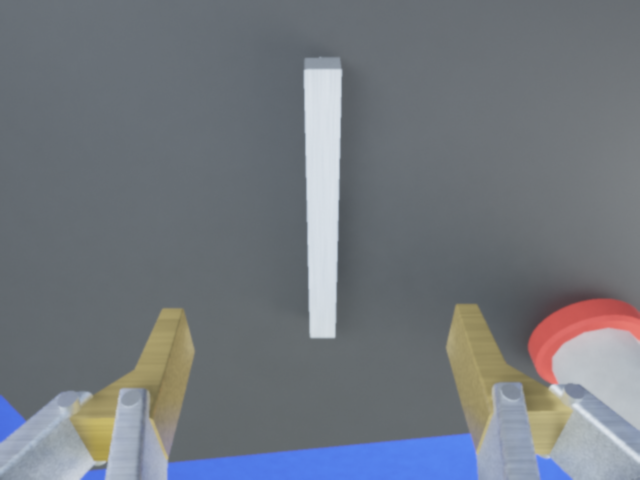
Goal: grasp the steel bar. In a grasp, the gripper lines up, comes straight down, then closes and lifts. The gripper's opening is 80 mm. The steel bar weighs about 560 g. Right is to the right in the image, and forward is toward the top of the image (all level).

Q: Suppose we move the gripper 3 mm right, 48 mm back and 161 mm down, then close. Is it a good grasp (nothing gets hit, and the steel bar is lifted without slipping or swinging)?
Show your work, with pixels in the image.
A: Open fingertips: (258, 185) and (386, 183)
Their height above the table: 5 mm
Way in: clear.
The fingers overlap it by 14 mm from their tips.
Width at the pads: 18 mm
Once gripped, the pads press on it head-on.
Weight: about 560 g
Center of mass: (322, 222), 26 mm horizontally from the middle of where it's gripped
The pads can hold that.
Answer: Yes.
